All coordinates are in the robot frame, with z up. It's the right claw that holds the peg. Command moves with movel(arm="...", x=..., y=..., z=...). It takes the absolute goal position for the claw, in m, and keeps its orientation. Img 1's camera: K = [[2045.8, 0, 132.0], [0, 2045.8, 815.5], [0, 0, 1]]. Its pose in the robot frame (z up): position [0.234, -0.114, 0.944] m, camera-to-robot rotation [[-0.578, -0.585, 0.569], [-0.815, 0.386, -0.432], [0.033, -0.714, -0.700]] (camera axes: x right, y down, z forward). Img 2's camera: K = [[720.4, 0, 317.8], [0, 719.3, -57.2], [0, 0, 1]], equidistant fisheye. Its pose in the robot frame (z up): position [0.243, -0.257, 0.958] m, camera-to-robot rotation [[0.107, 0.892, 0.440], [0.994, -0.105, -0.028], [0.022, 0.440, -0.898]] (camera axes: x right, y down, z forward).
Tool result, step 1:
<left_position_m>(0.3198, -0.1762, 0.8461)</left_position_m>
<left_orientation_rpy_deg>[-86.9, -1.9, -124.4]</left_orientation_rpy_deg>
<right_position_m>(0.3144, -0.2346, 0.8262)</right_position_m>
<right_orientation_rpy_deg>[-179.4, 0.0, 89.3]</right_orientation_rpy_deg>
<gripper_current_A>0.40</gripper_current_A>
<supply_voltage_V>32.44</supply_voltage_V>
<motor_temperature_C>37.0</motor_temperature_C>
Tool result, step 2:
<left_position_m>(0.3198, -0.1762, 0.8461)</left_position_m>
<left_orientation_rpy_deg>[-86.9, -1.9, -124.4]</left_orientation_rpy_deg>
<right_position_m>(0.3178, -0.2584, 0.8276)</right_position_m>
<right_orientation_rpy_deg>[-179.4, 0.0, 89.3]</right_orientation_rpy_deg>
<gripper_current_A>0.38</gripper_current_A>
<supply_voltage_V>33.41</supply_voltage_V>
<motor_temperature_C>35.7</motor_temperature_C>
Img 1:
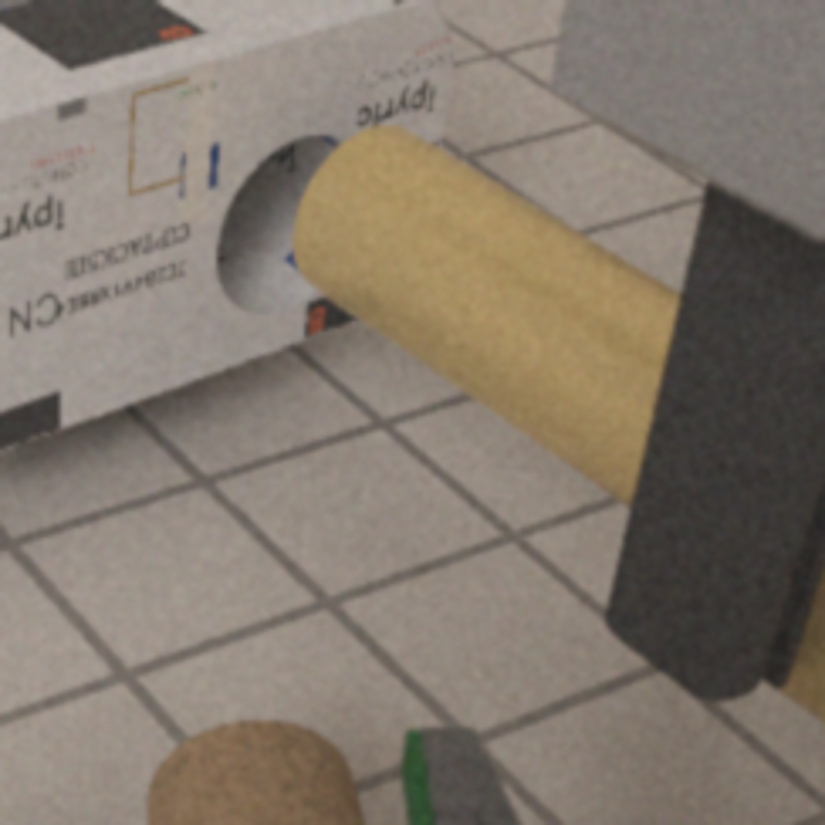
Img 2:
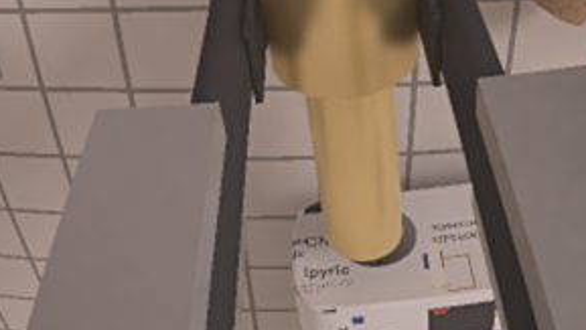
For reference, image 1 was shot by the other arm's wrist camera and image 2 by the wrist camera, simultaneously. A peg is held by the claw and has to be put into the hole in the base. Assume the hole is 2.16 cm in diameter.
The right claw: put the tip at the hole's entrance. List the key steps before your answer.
Now at (0.3178, -0.2584, 0.8276)
Move by (0.0078, 0.0033, -0.0046)
x: 0.3178 + 0.0078 = 0.3256
y: -0.2584 + 0.0033 = -0.2551
z: 0.8276 - 0.0046 = 0.8230
So: movel(arm="right", x=0.3256, y=-0.2551, z=0.8230)
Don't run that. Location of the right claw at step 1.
(0.3144, -0.2346, 0.8262)
